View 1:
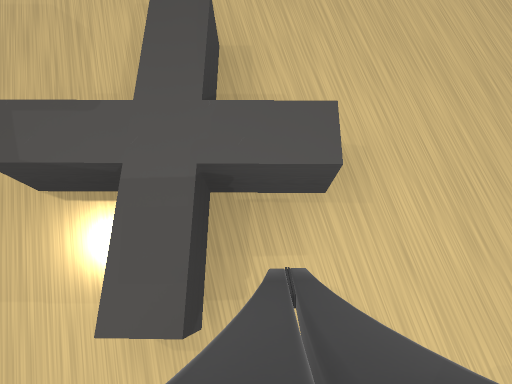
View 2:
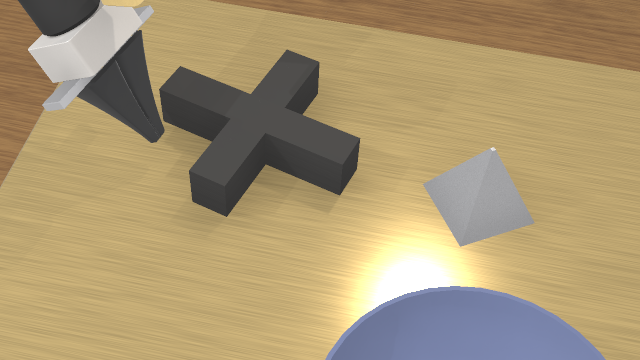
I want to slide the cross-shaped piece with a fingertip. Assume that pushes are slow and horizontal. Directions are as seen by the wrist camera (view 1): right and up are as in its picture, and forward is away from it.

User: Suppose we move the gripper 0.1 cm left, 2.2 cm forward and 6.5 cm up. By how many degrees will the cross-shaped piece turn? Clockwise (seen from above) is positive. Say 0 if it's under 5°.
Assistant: -20

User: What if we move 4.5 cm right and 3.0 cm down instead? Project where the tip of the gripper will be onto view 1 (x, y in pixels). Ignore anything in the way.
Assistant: (412, 356)

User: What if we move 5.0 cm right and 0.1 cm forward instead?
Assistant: (423, 272)

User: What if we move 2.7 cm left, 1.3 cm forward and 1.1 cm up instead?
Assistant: (215, 237)
